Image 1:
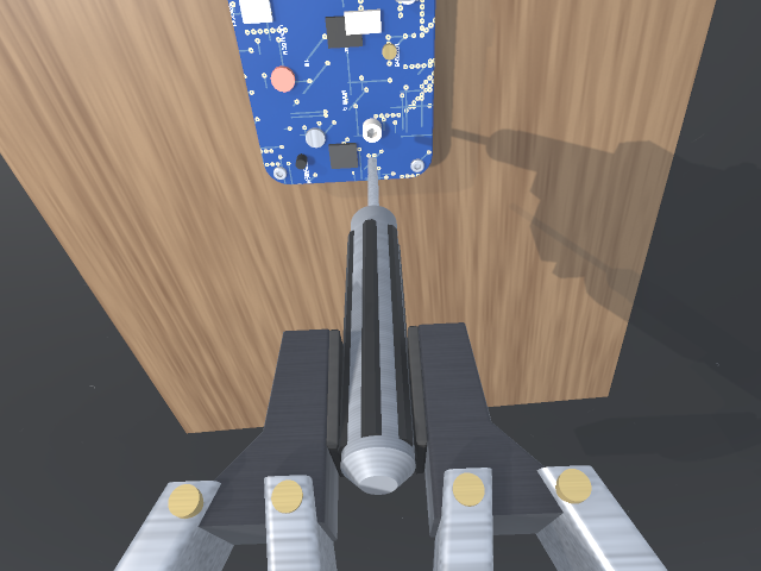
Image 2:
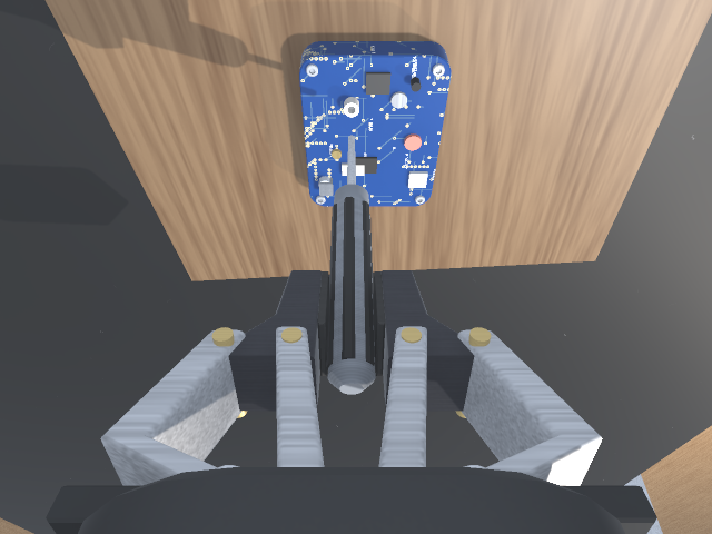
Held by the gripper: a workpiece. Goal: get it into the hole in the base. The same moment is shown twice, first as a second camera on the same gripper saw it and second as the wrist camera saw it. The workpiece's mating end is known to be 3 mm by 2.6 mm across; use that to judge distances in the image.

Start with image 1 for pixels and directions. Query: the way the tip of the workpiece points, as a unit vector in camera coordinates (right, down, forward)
[-0.01, -0.66, 0.75]

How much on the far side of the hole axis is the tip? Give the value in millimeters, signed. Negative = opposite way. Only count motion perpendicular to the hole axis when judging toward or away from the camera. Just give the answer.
0.0

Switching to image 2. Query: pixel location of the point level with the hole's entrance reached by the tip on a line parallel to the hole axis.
(351, 110)

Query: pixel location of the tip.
(351, 137)

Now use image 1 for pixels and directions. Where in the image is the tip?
(372, 160)

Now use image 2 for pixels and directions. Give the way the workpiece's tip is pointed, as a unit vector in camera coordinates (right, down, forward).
[0.00, -0.76, 0.64]

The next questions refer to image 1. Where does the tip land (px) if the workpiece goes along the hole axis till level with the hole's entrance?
(372, 133)

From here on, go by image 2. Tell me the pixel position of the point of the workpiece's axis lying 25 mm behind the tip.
(351, 179)

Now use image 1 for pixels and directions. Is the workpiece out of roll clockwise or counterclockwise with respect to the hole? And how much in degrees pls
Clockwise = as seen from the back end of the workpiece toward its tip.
Unclear from this view: probably between 14.0° clockwise and 18.0° counterclockwise. I'd look again from closer, or from another side.

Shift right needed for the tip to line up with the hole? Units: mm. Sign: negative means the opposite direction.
0.0

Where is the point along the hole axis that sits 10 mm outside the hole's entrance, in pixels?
(372, 146)

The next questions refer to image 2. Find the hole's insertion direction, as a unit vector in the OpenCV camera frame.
[0.00, -0.77, 0.64]

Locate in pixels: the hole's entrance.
(351, 110)

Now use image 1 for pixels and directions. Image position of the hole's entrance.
(372, 133)

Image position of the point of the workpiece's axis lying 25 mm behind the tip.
(373, 204)
